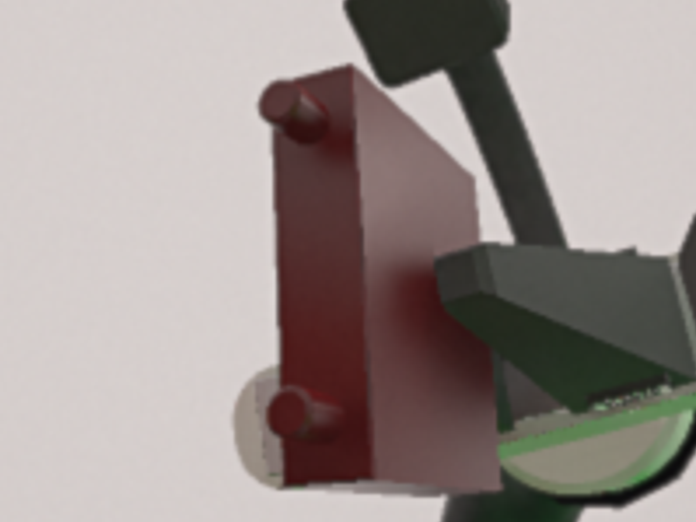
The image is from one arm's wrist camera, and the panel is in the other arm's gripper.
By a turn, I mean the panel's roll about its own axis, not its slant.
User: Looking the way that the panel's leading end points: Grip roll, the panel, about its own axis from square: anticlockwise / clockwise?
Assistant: anticlockwise

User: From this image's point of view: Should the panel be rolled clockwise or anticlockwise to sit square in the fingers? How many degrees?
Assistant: 7° anticlockwise

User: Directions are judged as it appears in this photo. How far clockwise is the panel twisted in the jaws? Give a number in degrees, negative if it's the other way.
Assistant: 7
